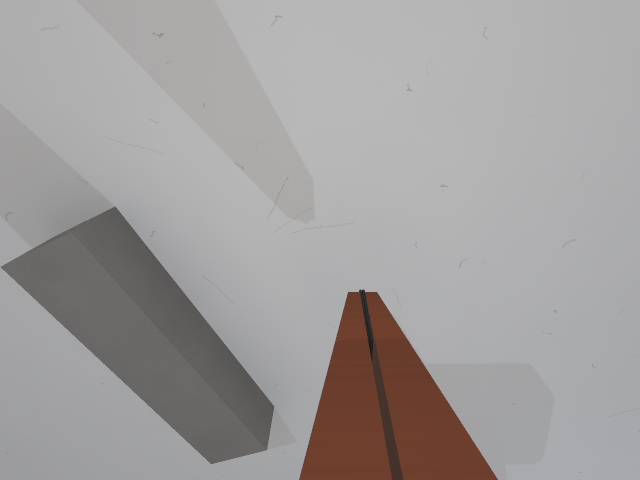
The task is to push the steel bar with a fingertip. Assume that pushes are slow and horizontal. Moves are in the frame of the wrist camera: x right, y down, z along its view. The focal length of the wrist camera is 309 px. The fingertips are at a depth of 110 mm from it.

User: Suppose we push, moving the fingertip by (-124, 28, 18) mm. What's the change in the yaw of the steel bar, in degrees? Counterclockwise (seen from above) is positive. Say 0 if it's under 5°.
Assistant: 49

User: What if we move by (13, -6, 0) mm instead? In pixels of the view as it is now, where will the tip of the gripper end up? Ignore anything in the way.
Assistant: (396, 287)

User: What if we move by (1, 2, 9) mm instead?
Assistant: (360, 304)
